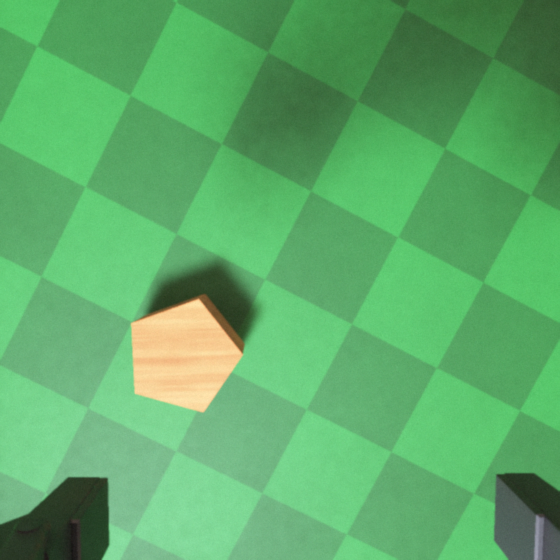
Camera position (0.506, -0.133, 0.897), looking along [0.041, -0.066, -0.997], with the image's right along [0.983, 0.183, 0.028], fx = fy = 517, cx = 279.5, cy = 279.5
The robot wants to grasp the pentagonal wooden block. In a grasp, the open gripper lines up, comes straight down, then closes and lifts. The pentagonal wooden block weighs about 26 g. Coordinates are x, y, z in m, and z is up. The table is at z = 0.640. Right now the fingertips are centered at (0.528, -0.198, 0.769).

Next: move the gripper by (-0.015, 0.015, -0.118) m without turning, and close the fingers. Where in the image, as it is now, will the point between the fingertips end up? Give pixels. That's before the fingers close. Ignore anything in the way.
(261, 349)

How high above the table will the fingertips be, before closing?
0.011 m

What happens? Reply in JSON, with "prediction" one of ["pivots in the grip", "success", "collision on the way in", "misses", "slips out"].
{"prediction": "collision on the way in"}
